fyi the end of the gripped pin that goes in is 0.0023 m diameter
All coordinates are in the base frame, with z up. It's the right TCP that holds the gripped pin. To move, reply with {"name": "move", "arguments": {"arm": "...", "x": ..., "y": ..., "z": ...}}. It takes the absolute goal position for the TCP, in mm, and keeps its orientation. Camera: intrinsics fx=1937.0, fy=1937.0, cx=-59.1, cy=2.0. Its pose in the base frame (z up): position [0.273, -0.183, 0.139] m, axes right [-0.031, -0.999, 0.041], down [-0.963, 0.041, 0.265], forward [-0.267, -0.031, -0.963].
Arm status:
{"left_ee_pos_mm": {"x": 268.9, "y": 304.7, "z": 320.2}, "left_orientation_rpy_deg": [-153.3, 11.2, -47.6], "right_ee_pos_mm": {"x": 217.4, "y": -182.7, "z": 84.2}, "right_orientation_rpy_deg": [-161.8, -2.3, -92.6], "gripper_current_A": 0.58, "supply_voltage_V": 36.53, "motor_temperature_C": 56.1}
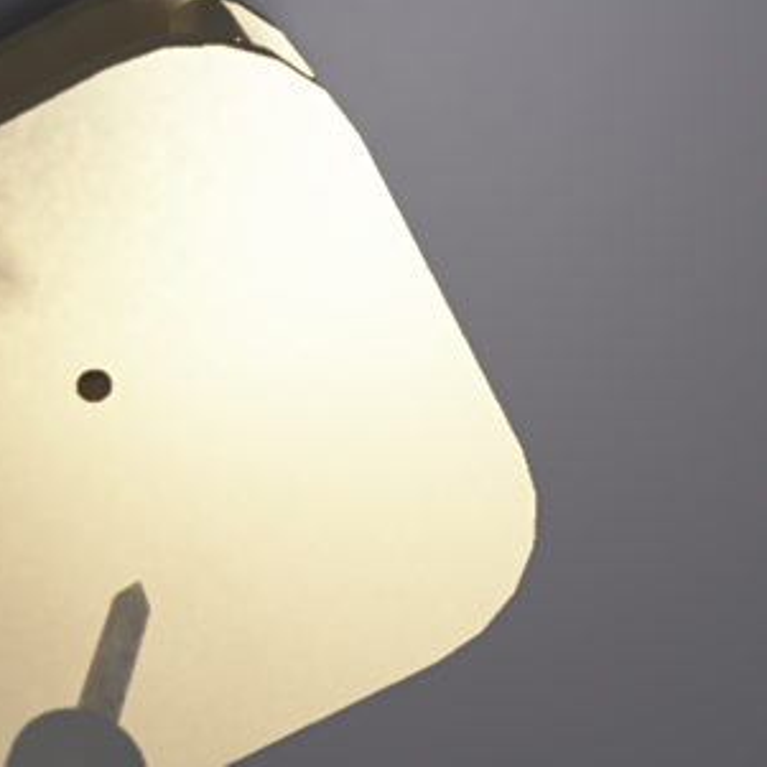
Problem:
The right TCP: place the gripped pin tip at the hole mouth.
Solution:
{"name": "move", "arguments": {"arm": "right", "x": 219.1, "y": -182.7, "z": 62.2}}
